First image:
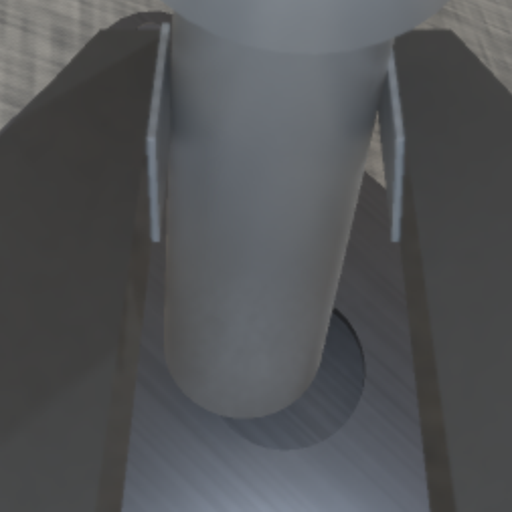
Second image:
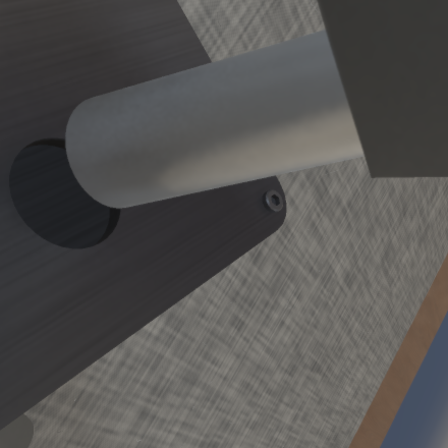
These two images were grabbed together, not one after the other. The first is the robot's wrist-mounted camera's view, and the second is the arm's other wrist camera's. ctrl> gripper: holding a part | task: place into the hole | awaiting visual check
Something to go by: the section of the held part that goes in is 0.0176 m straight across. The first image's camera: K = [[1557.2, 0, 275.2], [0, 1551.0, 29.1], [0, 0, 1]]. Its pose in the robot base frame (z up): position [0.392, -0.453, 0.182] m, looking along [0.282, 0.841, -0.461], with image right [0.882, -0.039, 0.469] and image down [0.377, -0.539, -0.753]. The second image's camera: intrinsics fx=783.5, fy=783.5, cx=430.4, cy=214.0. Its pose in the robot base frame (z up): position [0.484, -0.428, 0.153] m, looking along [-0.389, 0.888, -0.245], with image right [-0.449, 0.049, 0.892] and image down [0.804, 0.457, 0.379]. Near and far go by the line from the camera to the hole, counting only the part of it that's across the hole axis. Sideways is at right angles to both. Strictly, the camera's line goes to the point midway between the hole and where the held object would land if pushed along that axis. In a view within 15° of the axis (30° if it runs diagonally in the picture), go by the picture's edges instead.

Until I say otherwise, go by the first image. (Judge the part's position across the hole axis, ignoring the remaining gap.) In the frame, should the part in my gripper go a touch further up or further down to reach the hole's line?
down

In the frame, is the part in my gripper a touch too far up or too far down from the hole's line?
up

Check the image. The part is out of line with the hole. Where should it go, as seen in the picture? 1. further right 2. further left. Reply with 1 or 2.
1

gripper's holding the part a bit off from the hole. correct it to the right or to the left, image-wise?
to the right

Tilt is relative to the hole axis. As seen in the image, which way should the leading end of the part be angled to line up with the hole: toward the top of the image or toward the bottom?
top

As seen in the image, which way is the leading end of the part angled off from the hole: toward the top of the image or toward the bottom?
bottom

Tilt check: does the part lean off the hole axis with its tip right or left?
Left

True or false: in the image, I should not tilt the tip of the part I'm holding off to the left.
True

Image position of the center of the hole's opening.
[285, 368]

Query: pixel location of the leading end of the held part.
[242, 342]

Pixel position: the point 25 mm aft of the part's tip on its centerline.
[256, 235]

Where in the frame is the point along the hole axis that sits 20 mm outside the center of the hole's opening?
[286, 331]

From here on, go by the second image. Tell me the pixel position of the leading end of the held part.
[112, 152]

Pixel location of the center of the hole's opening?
[68, 192]

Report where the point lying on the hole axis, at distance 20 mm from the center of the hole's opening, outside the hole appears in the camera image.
[145, 147]

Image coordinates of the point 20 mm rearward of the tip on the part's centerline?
[215, 126]

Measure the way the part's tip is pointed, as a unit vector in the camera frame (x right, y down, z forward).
[-0.91, 0.16, 0.39]

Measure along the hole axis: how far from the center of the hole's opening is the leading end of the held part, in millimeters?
8.3 mm

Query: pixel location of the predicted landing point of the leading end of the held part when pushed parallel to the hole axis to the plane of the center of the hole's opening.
[81, 170]

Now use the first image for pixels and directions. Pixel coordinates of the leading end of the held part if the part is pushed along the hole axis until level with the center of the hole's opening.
[244, 357]
